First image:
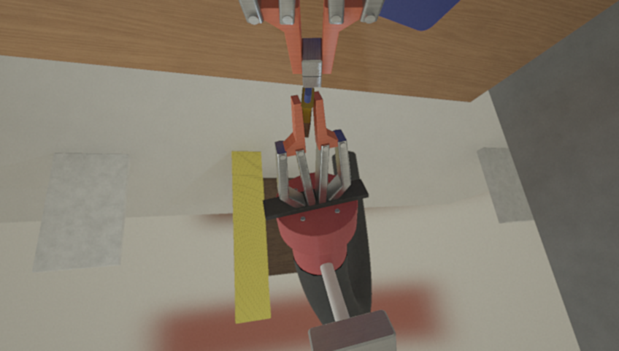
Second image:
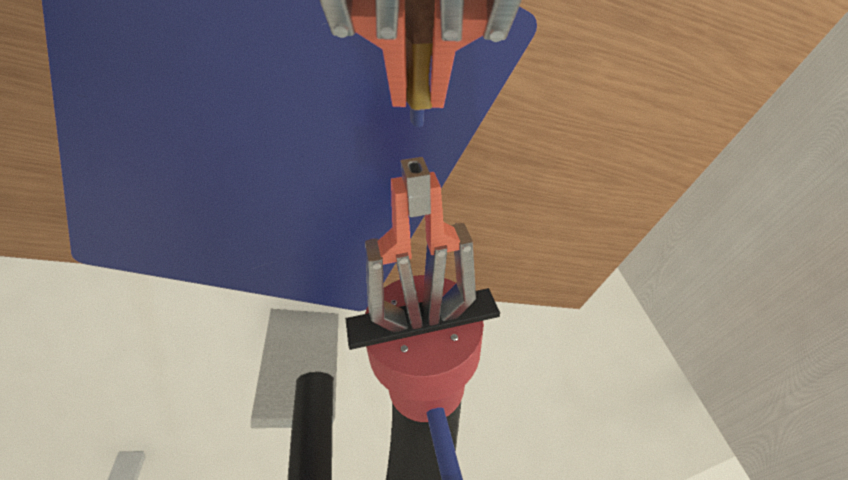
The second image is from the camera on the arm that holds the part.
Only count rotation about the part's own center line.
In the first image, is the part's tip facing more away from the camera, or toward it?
Toward

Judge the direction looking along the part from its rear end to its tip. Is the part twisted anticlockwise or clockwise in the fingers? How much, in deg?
Anticlockwise, 17 deg
